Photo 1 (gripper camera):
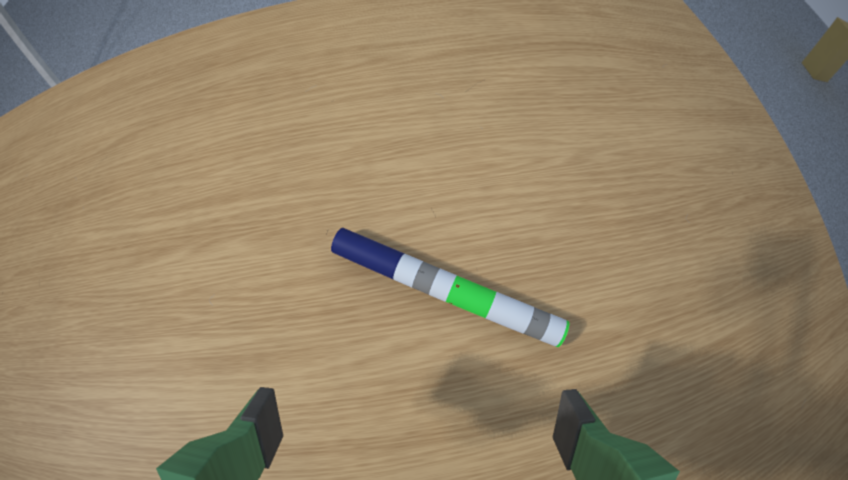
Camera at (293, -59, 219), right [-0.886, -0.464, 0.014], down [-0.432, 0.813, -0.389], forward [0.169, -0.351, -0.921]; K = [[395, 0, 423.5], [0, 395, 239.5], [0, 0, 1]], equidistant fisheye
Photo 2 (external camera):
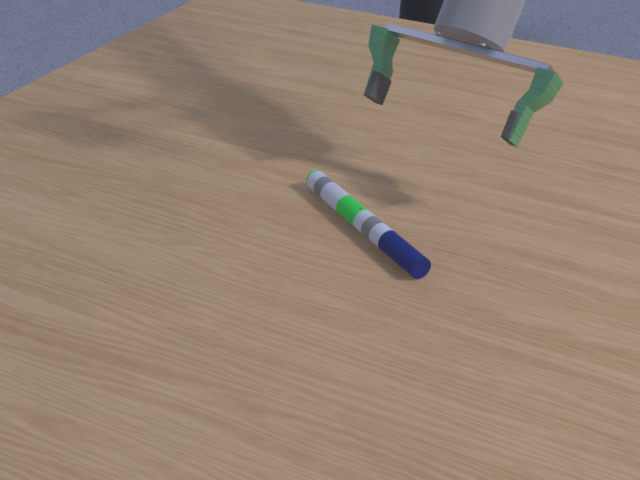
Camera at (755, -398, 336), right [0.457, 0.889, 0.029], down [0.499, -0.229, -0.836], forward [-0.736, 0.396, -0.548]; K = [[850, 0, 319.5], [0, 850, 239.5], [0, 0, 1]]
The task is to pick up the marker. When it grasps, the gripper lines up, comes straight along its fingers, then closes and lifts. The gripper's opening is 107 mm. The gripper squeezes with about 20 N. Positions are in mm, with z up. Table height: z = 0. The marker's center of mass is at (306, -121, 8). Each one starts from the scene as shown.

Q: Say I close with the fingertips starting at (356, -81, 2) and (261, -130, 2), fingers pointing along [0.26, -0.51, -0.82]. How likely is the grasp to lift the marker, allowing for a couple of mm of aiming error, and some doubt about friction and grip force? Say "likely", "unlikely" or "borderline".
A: unlikely

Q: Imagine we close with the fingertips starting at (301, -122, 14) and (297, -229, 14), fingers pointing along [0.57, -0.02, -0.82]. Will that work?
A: No.

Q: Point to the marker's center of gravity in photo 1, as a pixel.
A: (448, 287)

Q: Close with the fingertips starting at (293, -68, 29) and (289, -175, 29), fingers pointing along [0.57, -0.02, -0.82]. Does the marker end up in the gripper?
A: No.

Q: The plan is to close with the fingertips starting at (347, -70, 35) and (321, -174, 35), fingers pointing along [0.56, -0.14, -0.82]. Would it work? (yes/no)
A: no
